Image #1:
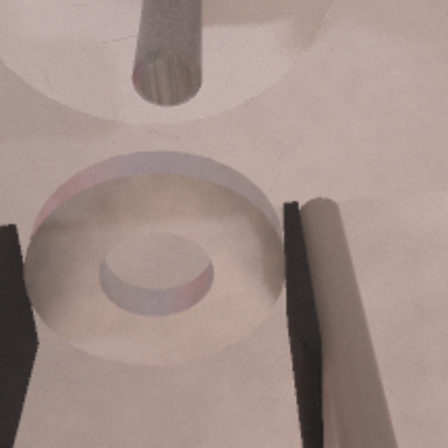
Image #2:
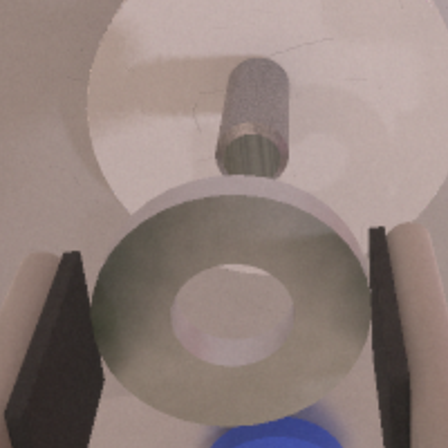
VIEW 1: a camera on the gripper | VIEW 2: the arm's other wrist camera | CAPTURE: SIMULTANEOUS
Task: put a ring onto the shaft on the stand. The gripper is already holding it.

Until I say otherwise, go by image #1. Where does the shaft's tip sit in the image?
(167, 82)

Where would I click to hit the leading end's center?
(158, 249)

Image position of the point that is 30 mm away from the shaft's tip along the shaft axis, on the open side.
(159, 191)

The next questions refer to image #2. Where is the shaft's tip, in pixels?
(251, 159)

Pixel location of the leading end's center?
(235, 291)

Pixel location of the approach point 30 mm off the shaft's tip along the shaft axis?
(241, 264)

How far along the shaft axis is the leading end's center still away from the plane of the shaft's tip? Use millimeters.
39.1 mm

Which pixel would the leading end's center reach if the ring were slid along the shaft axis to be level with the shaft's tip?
(250, 146)

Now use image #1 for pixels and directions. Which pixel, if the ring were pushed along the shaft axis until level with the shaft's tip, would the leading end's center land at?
(168, 93)

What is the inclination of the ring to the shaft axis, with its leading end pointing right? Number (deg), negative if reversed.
0

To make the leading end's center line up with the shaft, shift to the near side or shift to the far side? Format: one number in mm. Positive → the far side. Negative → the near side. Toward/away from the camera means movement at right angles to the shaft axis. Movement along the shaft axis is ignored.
-2.6

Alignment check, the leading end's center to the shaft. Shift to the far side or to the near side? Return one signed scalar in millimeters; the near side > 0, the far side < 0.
+2.6
